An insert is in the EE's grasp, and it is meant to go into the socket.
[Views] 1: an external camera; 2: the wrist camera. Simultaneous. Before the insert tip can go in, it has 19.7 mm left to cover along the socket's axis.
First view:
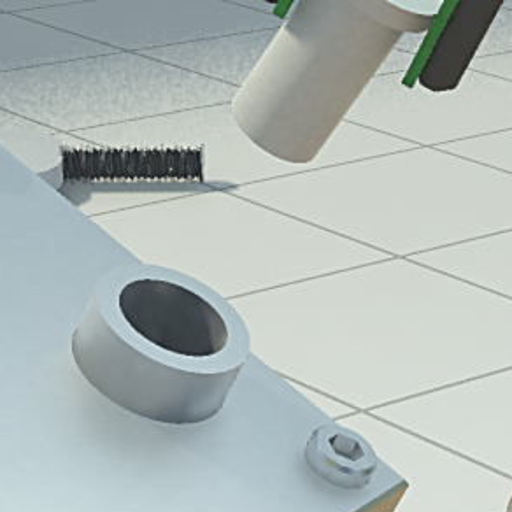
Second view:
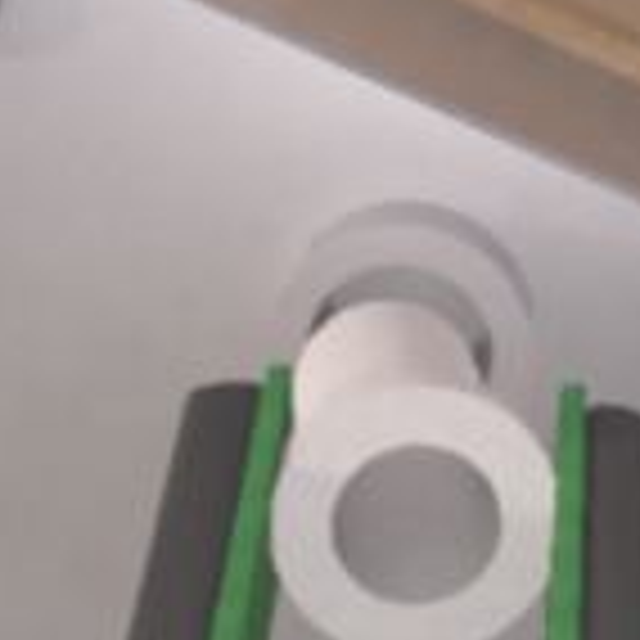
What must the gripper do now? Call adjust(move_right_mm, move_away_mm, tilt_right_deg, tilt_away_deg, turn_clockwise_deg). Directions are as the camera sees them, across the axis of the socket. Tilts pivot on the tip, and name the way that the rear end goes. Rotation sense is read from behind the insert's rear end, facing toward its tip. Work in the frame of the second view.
adjust(0.3, 4.0, -8, 1, 0)
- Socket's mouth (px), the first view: (173, 317)
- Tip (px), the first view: (274, 127)
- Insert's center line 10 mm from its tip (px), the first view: (333, 42)
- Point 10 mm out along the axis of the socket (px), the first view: (215, 231)
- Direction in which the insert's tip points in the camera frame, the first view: [-0.53, 0.63, 0.56]
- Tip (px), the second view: (386, 389)
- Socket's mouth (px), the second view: (399, 356)
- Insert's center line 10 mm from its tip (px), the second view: (401, 457)
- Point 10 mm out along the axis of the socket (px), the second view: (387, 408)
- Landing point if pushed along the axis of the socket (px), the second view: (411, 288)
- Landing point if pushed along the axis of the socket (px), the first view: (190, 299)
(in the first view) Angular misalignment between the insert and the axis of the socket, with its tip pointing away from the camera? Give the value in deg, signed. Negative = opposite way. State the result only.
1
